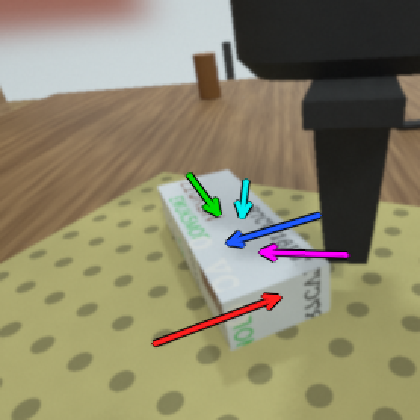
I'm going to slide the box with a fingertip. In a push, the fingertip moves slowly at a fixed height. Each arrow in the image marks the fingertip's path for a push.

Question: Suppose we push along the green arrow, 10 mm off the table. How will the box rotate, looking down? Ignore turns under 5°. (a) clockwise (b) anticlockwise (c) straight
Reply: c
